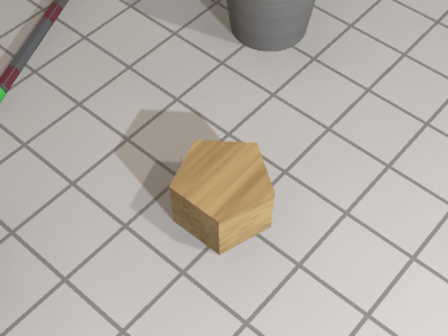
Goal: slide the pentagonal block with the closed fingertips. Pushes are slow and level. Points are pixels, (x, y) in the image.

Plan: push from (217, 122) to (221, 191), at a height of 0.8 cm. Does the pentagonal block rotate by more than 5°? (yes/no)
no

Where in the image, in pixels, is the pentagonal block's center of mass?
(223, 194)

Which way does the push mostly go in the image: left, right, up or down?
down
